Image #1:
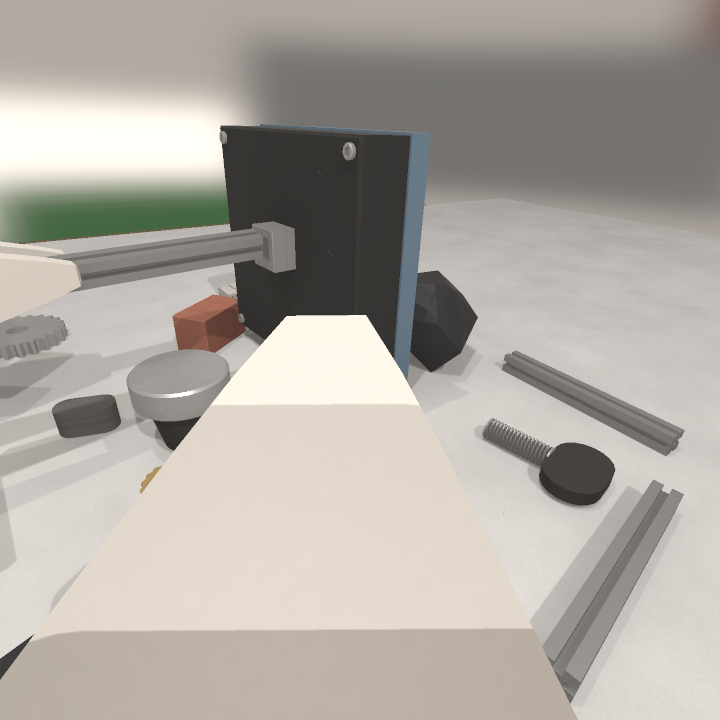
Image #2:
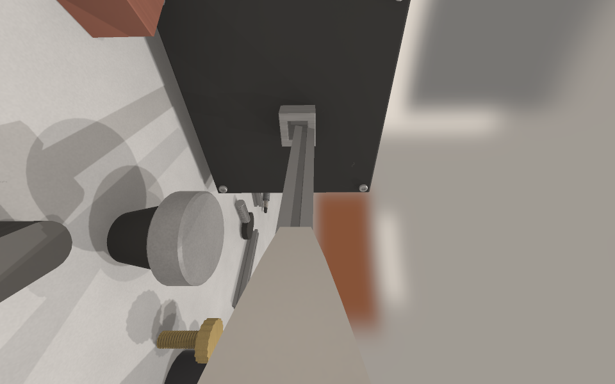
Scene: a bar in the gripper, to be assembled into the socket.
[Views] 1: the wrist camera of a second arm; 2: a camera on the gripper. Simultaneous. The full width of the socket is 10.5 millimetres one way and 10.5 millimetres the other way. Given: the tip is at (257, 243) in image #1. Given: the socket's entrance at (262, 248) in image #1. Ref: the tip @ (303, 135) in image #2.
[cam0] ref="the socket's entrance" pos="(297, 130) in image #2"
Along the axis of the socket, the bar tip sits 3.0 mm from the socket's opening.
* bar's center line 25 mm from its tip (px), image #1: (203, 251)
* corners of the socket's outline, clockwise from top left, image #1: (256, 234), (267, 239), (269, 262), (258, 257)
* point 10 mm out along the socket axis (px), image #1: (242, 251)
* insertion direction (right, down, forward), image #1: [0.77, -0.28, 0.58]
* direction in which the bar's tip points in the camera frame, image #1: [0.79, -0.29, 0.55]
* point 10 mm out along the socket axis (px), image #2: (296, 140)
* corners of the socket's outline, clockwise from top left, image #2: (287, 121), (307, 121), (307, 139), (288, 140)
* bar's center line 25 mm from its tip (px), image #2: (300, 160)
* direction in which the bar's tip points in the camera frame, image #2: [0.03, -0.63, 0.77]
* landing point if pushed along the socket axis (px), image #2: (303, 133)
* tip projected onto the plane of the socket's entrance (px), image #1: (263, 242)
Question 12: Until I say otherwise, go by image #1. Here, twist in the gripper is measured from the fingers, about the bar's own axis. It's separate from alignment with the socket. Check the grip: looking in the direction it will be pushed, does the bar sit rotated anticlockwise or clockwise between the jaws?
It sits rotated clockwise between the jaws.
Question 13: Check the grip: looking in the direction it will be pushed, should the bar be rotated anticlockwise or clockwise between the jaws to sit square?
It should be rotated anticlockwise between the jaws.
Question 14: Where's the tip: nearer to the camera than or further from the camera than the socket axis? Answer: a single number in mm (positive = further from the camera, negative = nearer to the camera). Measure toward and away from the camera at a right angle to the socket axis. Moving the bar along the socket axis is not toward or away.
-2.2
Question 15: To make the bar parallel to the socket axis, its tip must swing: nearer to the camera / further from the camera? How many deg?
further, 2 degrees
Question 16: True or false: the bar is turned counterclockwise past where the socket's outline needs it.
False
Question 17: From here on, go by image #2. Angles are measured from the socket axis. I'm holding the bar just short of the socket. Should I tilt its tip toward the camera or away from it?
Toward the camera.
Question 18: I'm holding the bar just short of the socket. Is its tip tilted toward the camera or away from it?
Away from the camera.
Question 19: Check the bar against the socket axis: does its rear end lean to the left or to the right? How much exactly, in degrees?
left, 1 degree
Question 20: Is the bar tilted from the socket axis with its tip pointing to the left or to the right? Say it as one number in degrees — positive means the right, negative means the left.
1
